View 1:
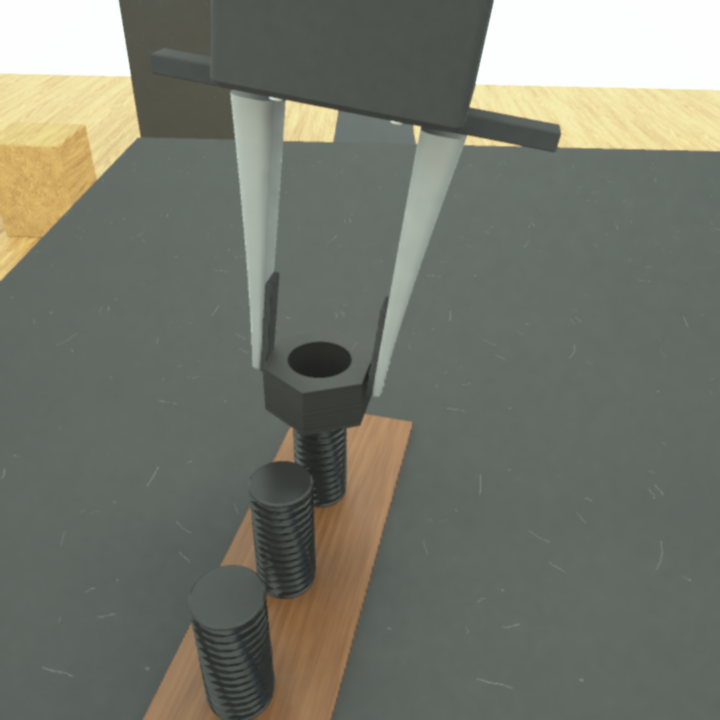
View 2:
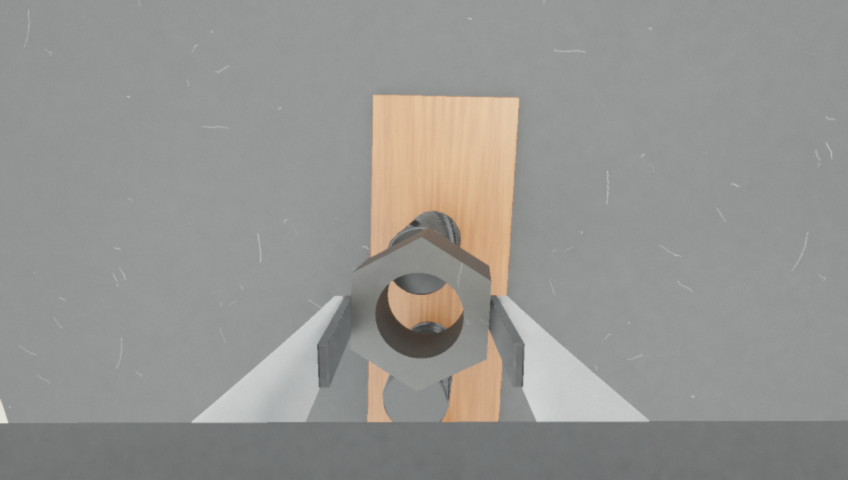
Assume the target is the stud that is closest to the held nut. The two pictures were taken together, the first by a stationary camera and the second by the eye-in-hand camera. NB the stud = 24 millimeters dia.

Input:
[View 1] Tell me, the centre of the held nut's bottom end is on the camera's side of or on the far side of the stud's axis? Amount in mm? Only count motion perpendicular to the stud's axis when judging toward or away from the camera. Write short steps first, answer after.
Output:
View 1: leading end at [320, 400], stud at [319, 399]
View 2: leading end at [426, 296], stud at [419, 261]
Let g be the gap along the axis, d the offset away from view 1's camera, and s the offset to the right in view 1
s ≈ 0.4 mm
In view 1 it looks -0.4 mm out along the axis: 0.79 g + 0.61 d = -0.4
In view 2 it looks 8.4 mm out along the axis: 0.23 g - 0.69 d - 0.69 s = 8.4
Solving: g = 7.3 mm, d = -10.1 mm
Answer: 10.1 mm to the camera's side
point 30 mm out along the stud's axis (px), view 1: [318, 339]
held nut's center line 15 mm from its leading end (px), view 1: [319, 370]
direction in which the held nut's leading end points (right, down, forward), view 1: [-0.02, 0.82, 0.57]
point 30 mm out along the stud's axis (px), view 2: [406, 284]
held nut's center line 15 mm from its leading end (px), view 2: [421, 310]
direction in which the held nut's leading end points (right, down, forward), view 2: [0.11, -0.16, 0.98]
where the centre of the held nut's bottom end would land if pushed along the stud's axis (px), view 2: [428, 290]
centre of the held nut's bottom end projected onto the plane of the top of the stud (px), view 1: [320, 415]
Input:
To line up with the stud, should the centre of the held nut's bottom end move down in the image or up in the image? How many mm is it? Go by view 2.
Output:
9.7 mm up
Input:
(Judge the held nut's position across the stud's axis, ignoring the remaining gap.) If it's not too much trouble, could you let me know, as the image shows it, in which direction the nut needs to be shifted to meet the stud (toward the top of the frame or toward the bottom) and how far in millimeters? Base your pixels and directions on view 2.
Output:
Toward the top of the frame, 9.7 mm
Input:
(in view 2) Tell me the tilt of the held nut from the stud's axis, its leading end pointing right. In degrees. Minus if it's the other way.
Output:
0
